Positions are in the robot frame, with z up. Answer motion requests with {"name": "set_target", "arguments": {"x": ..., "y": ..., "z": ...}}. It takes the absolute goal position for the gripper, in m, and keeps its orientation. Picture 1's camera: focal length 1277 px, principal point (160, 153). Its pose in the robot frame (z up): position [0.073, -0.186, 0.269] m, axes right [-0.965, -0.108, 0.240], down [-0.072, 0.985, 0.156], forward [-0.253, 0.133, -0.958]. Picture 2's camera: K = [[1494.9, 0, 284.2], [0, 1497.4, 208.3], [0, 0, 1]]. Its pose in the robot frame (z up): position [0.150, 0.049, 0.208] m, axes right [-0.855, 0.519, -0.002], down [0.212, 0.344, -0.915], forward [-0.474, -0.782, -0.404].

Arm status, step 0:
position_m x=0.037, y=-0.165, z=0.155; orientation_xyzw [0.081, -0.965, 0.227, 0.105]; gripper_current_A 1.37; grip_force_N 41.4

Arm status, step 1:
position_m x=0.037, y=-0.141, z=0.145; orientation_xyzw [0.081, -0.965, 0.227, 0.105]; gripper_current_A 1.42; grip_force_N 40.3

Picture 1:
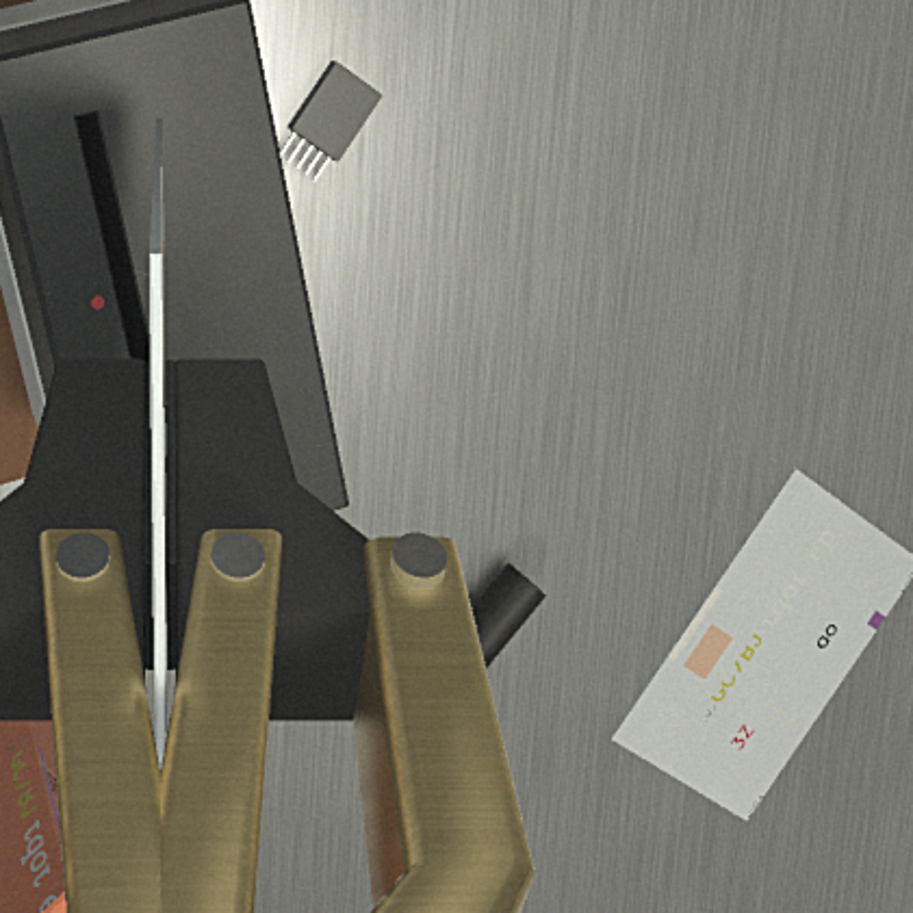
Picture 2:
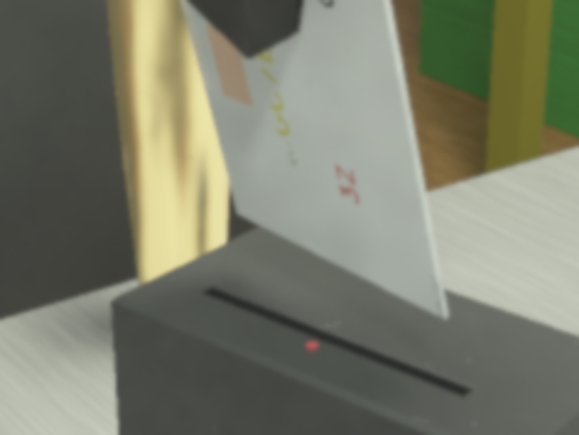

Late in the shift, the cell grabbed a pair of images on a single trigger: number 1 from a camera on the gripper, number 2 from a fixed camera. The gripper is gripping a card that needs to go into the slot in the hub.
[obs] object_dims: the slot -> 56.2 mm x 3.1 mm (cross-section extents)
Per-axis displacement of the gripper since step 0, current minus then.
x=0.000, y=0.024, z=-0.010
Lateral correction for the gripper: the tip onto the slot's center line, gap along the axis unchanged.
{"name": "set_target", "arguments": {"x": 0.039, "y": -0.139, "z": 0.145}}
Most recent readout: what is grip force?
40.3 N
